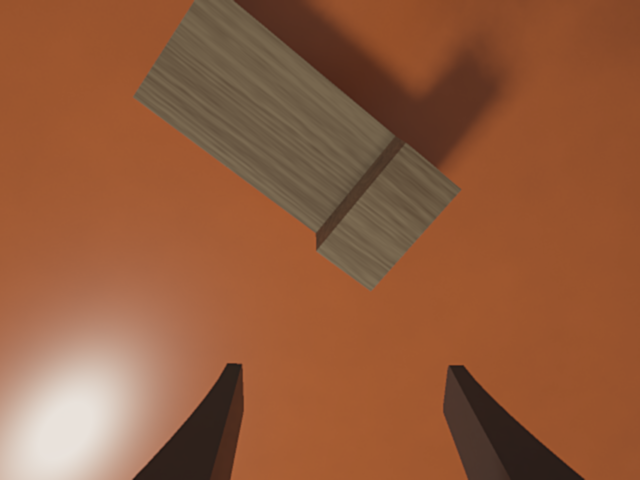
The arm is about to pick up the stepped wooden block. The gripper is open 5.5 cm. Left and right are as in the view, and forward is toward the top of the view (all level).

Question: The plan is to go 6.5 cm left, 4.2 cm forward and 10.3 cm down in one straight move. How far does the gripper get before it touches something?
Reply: About 11.0 cm
